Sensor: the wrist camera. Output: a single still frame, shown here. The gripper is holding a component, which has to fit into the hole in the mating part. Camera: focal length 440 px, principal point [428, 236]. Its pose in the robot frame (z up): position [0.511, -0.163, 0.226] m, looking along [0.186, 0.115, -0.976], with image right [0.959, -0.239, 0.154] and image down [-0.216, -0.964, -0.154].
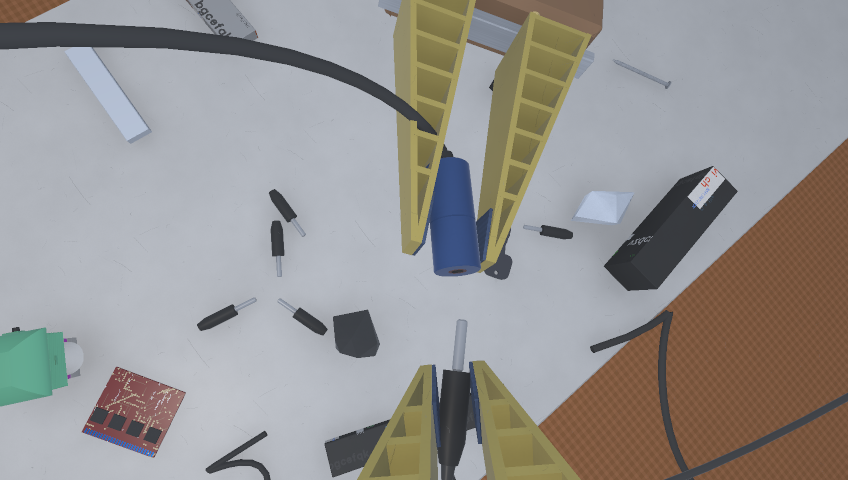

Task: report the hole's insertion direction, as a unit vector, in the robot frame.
[0.19, 0.97, -0.16]
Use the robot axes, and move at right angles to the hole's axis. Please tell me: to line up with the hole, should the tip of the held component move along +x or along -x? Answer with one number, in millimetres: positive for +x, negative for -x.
0
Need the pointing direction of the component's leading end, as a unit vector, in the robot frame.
[0.37, 0.92, -0.11]
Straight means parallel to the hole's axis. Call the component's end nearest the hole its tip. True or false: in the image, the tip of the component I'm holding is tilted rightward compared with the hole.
True
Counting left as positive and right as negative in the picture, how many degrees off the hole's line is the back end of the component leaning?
11.3°
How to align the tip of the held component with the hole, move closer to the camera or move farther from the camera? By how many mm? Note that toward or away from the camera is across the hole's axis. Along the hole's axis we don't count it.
0 mm
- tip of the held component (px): [462, 319]
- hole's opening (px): [457, 271]
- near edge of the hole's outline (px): [457, 270]
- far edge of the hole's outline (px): [457, 272]
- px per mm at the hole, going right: 2.7
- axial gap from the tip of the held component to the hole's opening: 18 mm
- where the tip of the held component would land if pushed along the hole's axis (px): [457, 271]
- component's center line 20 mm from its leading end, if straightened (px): [468, 377]
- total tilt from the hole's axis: 11.3 degrees
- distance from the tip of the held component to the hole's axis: 0 mm
